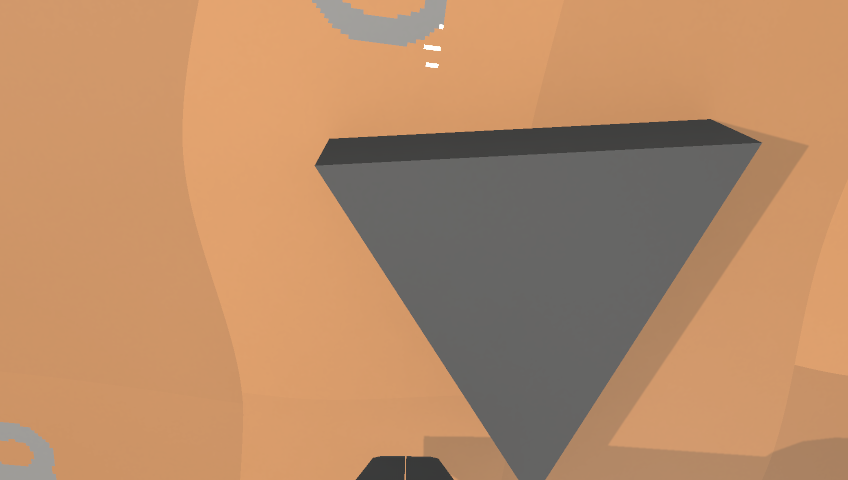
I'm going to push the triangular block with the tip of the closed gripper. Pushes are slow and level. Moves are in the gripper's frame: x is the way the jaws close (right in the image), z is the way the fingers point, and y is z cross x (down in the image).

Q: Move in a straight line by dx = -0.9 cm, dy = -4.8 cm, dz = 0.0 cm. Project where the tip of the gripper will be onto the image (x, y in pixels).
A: (346, 183)

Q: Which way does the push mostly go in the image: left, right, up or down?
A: up

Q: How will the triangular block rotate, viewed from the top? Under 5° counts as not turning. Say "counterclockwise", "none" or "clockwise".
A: clockwise

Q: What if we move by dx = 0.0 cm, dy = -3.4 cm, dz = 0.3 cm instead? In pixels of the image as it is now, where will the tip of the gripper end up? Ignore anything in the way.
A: (409, 268)
